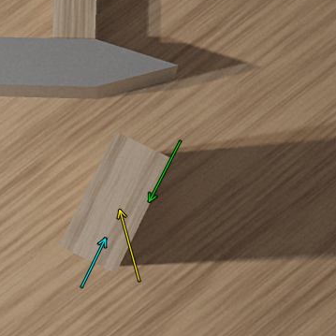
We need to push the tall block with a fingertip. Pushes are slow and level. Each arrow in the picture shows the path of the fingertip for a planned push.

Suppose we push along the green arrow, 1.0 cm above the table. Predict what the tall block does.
It slides, and turns clockwise by about 15° (seen from above).
